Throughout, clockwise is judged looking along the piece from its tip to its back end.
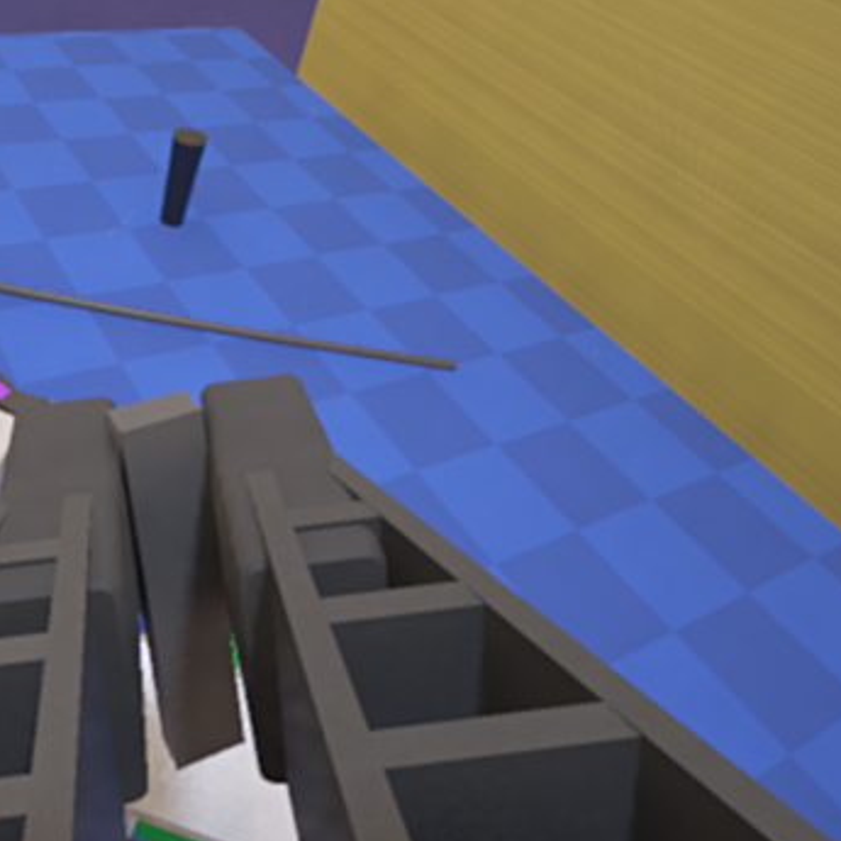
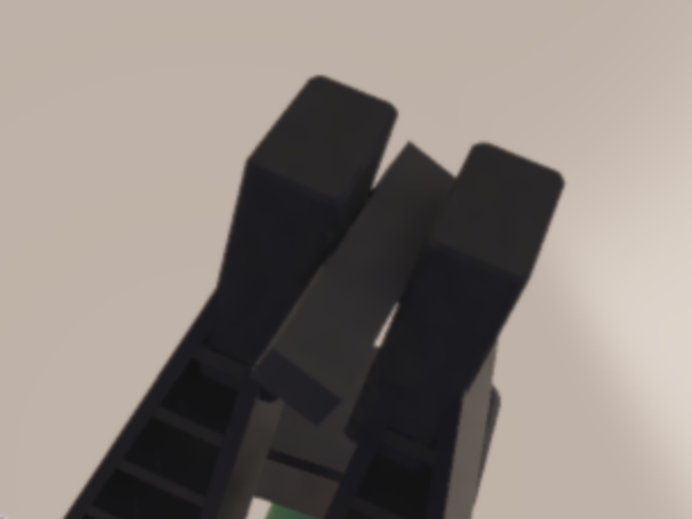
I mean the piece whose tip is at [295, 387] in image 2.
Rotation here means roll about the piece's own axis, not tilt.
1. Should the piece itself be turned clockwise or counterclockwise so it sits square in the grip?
counterclockwise
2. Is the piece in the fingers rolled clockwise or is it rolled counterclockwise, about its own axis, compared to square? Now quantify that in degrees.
17° clockwise
